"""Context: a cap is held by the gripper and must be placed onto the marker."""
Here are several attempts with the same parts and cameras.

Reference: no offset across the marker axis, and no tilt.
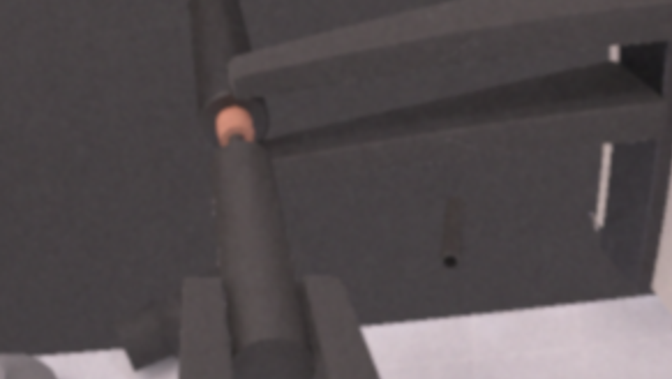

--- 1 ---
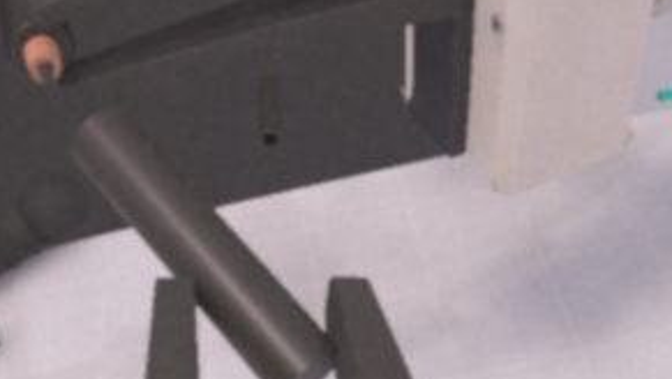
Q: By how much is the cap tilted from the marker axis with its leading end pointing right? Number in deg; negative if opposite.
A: -19
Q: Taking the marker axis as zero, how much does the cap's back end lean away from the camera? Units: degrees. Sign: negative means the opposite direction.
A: 16

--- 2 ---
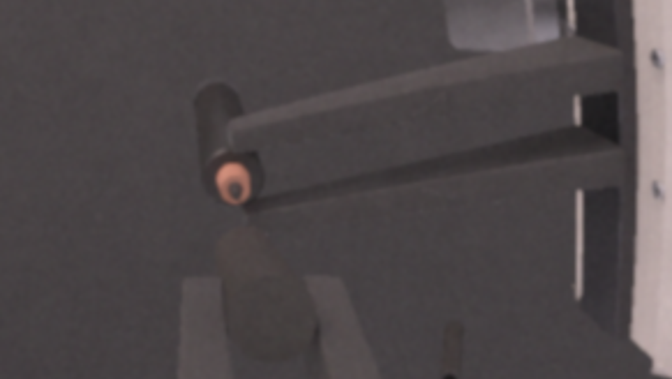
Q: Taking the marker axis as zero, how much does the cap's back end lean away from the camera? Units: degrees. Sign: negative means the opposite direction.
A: -14

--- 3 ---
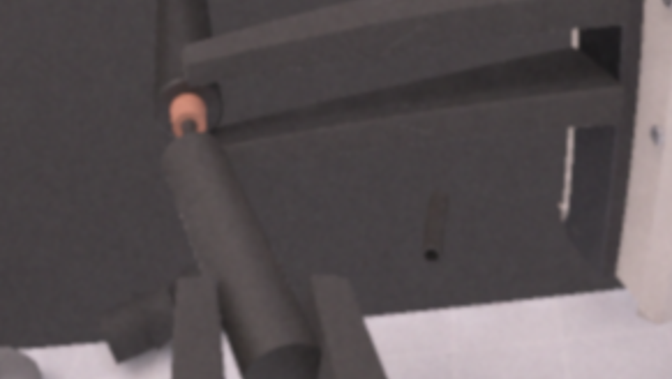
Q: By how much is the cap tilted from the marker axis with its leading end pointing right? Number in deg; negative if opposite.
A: -11
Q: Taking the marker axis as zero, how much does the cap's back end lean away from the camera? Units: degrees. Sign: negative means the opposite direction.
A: 4

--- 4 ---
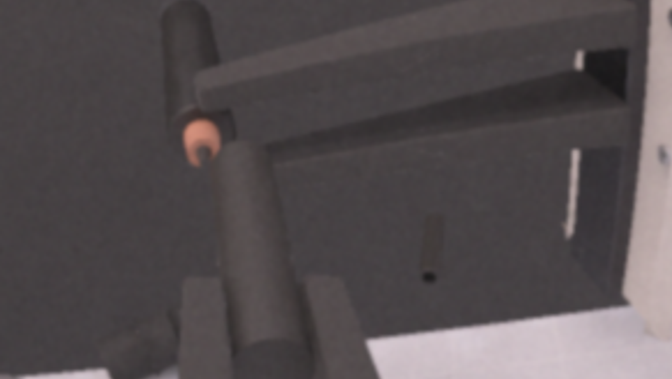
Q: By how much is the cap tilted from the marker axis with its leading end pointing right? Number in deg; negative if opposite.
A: 1
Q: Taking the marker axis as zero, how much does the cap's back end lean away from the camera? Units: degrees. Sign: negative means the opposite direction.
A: 1

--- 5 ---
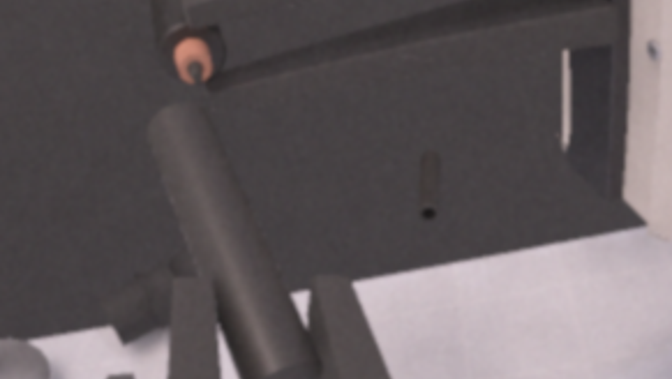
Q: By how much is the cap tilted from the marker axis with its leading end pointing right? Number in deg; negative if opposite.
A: -9
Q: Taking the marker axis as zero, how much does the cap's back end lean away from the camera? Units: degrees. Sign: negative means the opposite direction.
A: 17

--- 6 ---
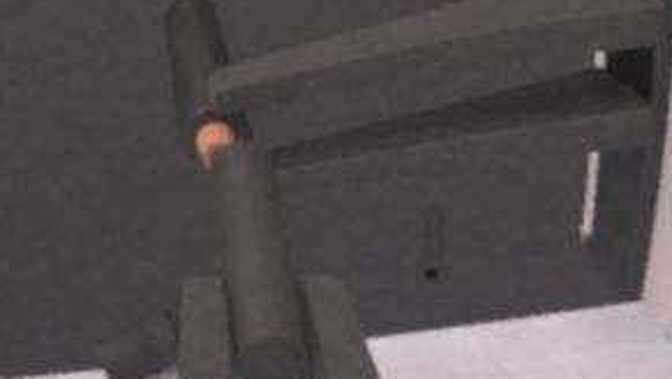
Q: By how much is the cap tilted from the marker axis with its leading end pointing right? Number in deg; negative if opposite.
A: 2
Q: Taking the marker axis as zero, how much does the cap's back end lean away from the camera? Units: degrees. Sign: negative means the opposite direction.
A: 1

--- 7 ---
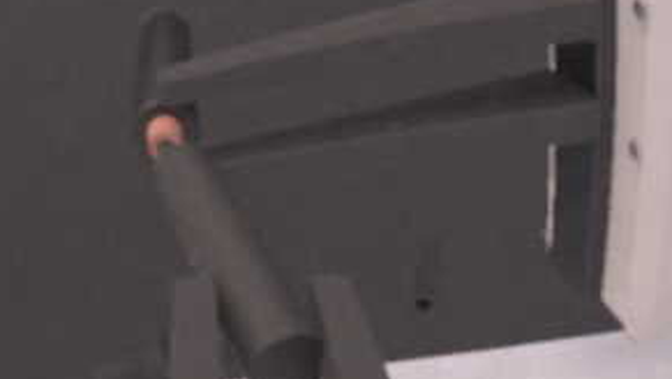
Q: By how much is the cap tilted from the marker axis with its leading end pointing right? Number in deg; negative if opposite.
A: -14
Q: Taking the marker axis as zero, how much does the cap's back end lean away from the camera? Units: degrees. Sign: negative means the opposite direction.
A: 5
